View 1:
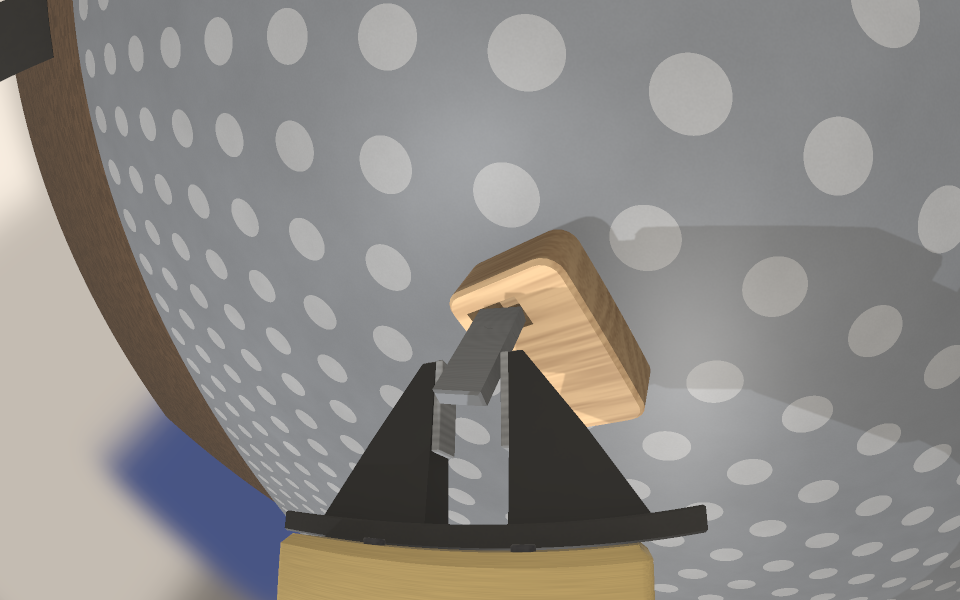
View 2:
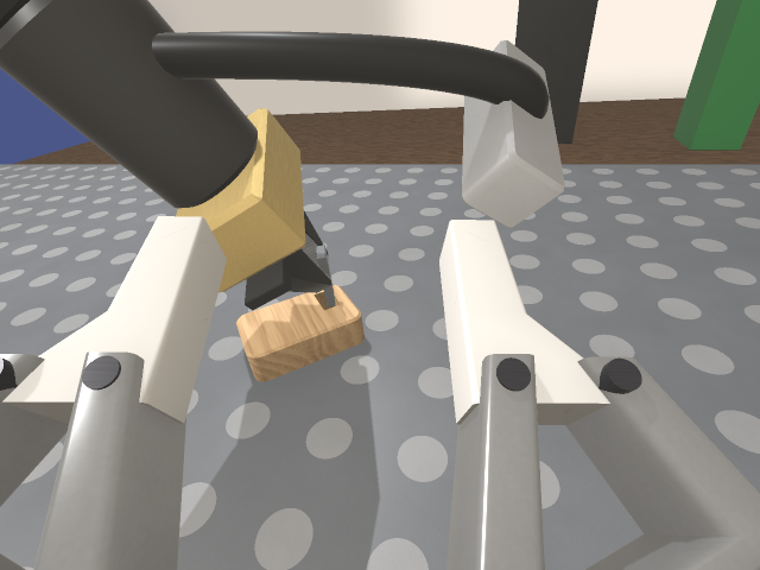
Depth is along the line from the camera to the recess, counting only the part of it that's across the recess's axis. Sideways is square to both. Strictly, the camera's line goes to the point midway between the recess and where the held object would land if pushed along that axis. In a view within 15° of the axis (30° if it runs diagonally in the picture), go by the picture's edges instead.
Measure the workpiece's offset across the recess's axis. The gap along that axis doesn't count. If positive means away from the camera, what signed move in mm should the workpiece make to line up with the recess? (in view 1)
+3.5 mm

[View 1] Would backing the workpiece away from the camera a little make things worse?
No

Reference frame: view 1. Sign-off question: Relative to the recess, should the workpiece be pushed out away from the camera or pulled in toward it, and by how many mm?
Out away from the camera, 3.5 mm

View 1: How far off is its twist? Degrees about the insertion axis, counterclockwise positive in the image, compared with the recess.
-17.8

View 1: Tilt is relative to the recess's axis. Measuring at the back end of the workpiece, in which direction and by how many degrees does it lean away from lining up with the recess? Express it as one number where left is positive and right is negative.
-2.0°

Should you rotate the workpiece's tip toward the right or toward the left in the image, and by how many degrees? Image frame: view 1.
Toward the right, 2.0°

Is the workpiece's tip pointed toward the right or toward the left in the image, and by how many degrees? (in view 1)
Toward the left, 2.0°
